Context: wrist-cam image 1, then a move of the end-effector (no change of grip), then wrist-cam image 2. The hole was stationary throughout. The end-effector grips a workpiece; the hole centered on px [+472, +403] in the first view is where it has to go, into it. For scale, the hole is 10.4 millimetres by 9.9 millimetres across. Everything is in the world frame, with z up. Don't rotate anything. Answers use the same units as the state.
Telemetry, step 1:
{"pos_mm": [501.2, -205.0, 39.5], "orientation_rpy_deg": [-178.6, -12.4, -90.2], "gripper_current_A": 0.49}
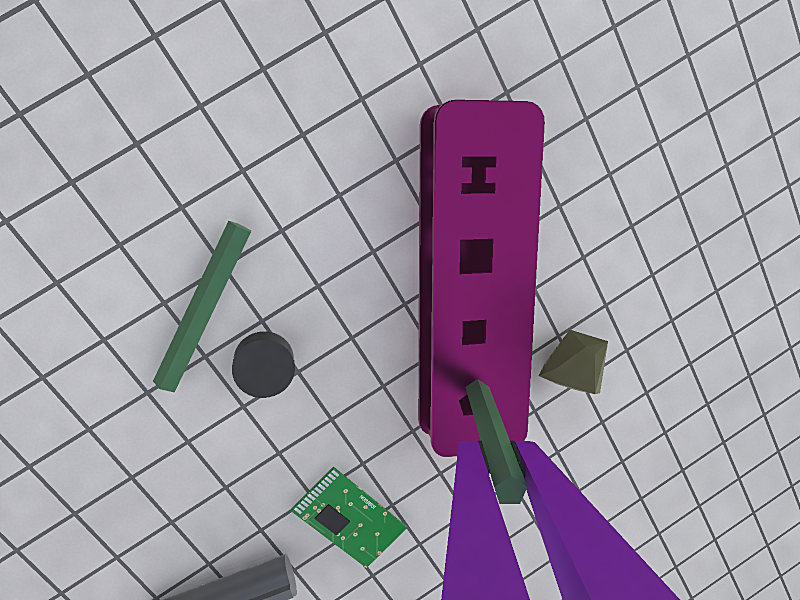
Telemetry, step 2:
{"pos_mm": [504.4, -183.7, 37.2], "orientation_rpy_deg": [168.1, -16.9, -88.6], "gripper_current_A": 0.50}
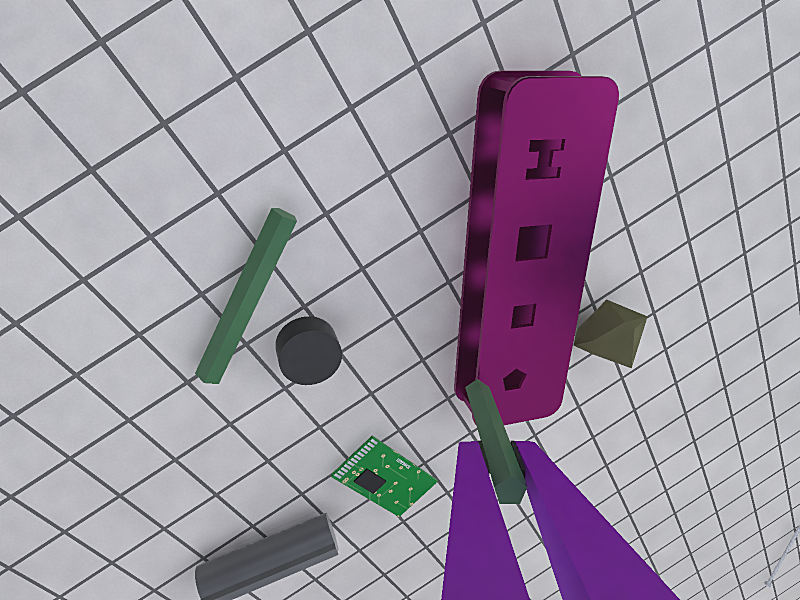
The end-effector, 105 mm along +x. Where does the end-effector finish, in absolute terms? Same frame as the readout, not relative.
[609.4, -183.7, 37.2]

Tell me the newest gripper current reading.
0.50 A
